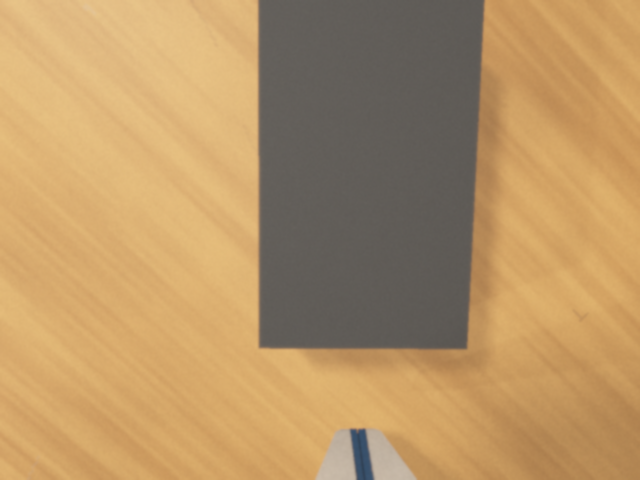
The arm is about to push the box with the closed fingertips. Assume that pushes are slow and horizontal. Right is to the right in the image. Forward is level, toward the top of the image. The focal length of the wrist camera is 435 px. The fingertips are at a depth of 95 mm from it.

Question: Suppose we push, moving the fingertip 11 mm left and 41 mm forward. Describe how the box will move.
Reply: It slides, and turns clockwise by about 10° (seen from above).

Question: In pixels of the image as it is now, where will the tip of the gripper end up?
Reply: (305, 247)

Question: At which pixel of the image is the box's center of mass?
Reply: (361, 179)

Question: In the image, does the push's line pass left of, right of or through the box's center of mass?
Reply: Left of it
